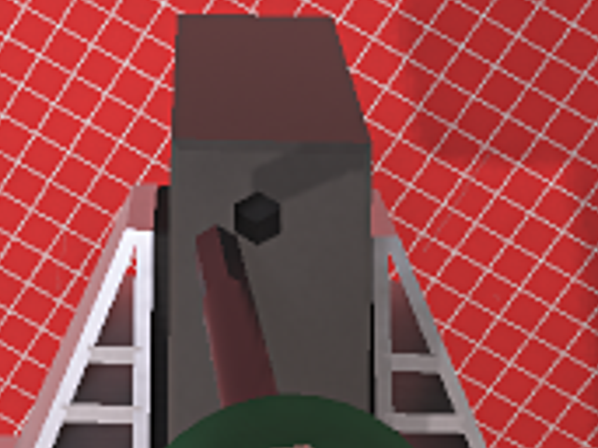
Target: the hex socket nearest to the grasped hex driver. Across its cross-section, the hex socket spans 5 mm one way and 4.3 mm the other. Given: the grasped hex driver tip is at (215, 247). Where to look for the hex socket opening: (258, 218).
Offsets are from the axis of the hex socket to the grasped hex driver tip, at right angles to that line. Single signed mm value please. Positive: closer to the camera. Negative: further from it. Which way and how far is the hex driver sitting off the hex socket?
0.8
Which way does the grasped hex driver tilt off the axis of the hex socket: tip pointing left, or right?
Left
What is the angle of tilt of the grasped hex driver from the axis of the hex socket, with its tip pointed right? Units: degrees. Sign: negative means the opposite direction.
-5
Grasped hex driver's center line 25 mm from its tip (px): (252, 410)
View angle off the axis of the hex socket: 23°
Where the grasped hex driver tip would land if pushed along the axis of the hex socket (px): (214, 211)
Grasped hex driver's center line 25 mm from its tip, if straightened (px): (220, 405)
